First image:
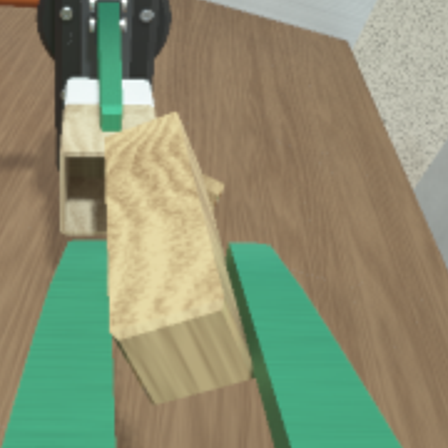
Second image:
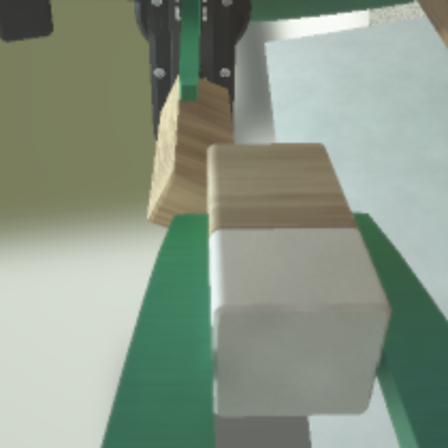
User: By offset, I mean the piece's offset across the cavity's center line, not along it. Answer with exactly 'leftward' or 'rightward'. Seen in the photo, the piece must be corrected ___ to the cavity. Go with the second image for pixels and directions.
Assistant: rightward

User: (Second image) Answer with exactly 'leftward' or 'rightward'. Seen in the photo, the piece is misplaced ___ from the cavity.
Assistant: leftward

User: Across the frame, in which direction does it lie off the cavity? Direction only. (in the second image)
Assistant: left

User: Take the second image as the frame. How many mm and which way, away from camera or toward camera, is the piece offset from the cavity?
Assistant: 8 mm away from the camera.

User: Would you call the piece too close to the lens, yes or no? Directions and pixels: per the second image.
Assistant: No
